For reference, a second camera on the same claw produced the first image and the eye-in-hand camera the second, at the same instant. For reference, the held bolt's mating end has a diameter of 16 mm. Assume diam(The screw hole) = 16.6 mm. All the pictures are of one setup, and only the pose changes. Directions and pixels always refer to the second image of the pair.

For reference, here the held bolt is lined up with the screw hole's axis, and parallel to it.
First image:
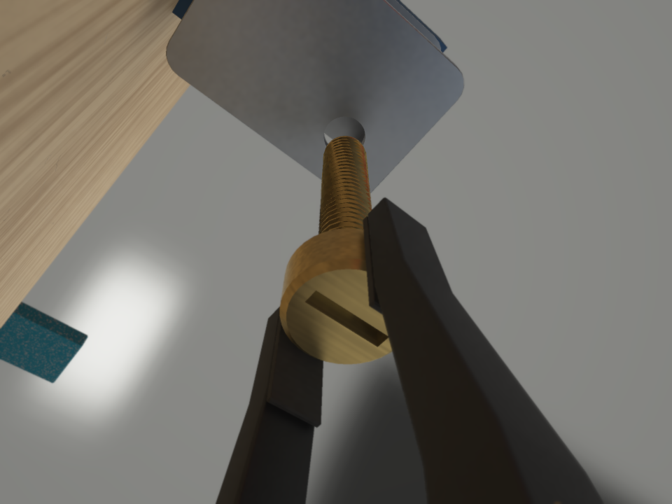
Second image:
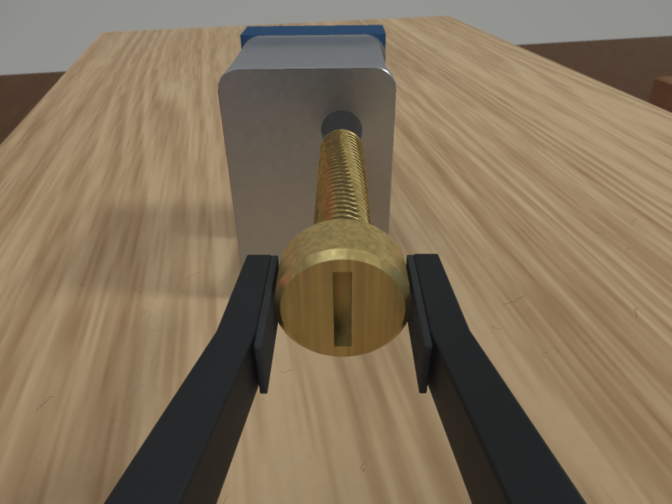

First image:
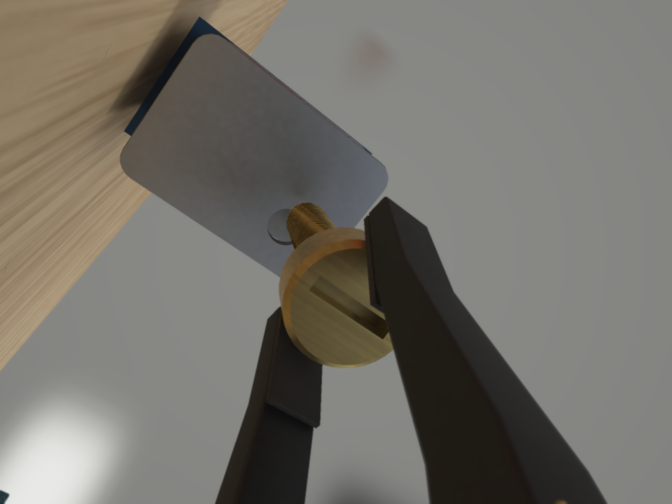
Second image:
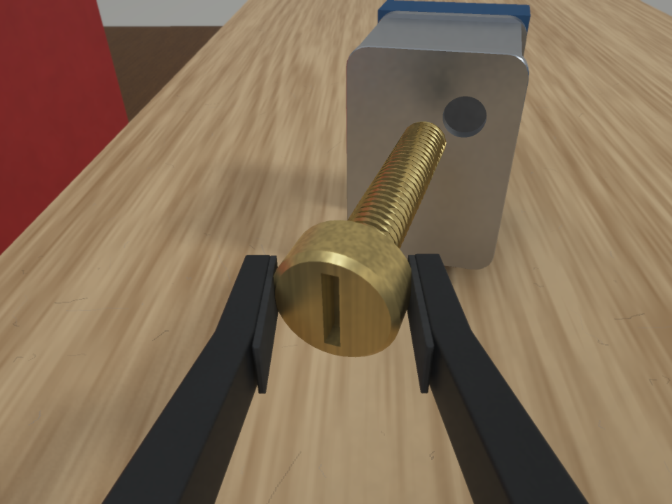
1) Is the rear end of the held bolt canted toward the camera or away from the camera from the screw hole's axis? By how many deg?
away, 1°

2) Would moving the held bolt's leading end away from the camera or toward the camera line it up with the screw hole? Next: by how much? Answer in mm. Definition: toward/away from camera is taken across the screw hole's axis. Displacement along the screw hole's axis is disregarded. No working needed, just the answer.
toward, 1.7 mm

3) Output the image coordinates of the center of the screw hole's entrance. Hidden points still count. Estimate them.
x=464, y=117

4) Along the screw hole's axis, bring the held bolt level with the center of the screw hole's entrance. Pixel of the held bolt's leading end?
x=433, y=114
